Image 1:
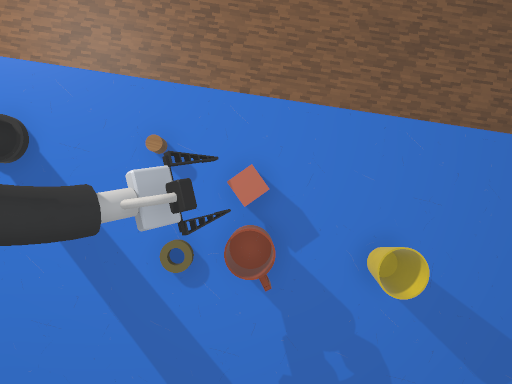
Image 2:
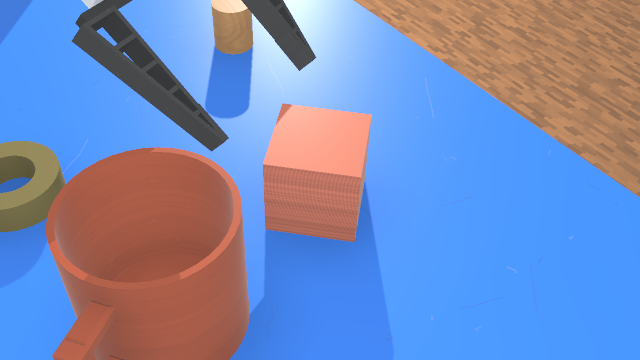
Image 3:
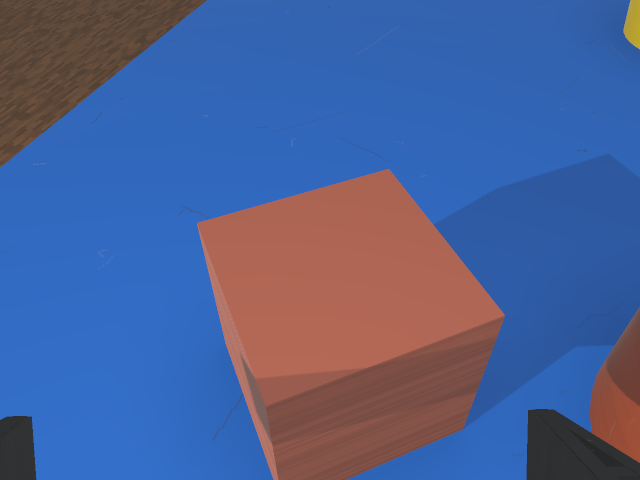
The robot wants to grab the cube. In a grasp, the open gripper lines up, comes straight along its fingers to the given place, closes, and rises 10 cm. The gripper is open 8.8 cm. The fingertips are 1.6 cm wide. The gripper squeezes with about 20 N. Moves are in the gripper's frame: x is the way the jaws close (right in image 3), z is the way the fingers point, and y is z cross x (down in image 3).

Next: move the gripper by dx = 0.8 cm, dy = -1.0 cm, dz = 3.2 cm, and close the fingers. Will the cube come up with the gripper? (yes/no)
yes

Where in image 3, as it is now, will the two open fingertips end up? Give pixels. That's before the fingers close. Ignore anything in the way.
(134, 349) and (511, 344)

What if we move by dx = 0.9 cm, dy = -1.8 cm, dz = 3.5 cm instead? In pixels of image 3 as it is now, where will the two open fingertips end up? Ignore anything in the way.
(140, 314) and (511, 309)

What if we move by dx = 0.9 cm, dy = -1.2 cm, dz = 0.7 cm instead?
(98, 378) and (562, 372)

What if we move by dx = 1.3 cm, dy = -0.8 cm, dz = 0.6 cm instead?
(120, 398) and (587, 392)

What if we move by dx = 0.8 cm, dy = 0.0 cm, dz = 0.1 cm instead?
(83, 454) and (571, 448)

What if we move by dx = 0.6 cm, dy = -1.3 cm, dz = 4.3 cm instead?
(139, 323) and (488, 319)
